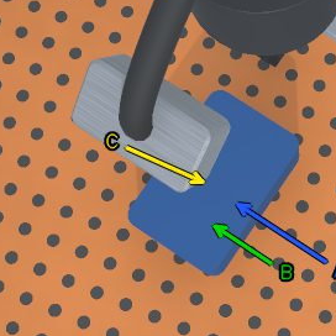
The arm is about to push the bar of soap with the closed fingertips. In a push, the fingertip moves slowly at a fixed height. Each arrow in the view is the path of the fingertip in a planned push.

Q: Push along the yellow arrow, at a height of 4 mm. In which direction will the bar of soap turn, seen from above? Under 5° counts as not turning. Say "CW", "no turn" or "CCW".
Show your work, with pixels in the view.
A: The push goes from (127, 147) to (202, 181).
In the view, it goes mostly right.
The center of mass is at (217, 184).
The push's line passes through the center of mass.
Pushing right, through the center of mass, slides it with almost no turn.
Answer: no turn
